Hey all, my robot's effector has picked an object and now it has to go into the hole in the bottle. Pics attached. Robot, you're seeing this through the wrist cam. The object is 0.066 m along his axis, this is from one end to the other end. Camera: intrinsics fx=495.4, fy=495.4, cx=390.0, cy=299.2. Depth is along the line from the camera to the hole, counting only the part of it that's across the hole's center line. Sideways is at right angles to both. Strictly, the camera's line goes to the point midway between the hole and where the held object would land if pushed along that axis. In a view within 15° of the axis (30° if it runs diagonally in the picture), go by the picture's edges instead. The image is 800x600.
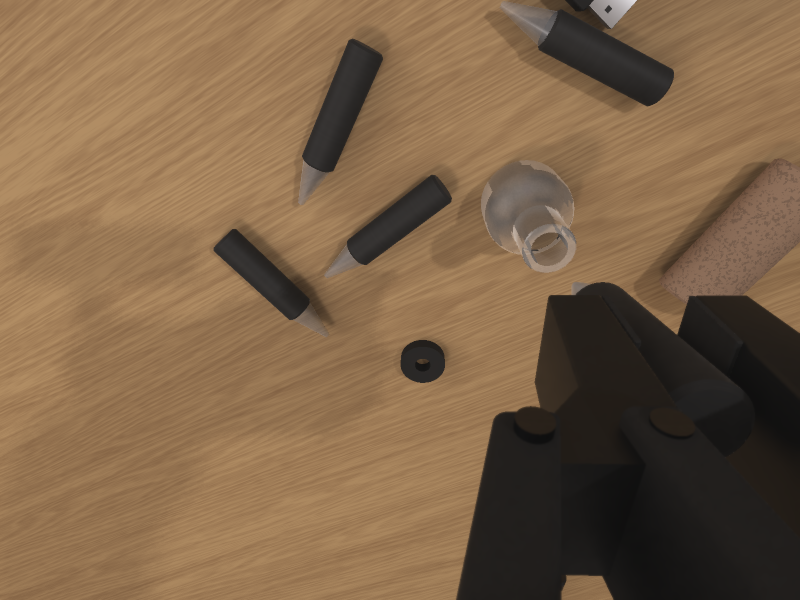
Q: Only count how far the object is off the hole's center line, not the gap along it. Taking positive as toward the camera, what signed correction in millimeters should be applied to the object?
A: -5.3 mm
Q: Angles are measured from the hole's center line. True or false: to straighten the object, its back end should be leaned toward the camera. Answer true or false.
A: false
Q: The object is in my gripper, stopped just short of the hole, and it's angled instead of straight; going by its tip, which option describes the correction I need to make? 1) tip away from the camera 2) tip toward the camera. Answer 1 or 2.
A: 2
